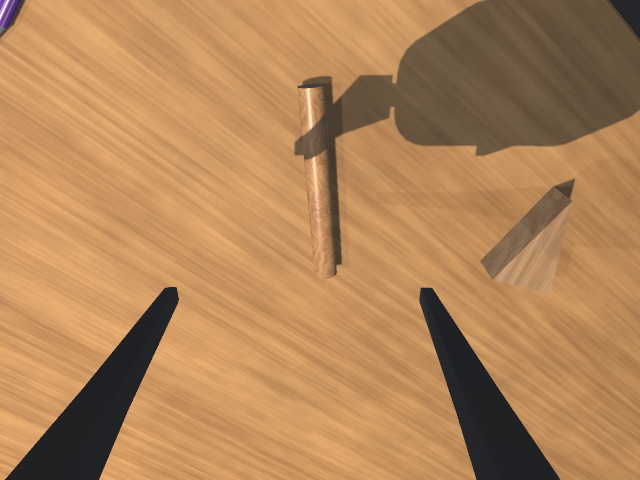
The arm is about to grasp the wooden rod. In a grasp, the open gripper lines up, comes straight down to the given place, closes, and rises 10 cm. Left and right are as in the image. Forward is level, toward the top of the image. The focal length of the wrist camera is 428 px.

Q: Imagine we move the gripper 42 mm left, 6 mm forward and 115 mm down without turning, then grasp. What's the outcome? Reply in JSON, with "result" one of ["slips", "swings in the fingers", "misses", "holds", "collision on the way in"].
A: {"result": "collision on the way in"}

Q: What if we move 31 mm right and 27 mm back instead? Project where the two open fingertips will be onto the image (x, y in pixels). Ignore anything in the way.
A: (252, 340) and (479, 340)

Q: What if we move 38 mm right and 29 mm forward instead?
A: (258, 234) and (519, 234)
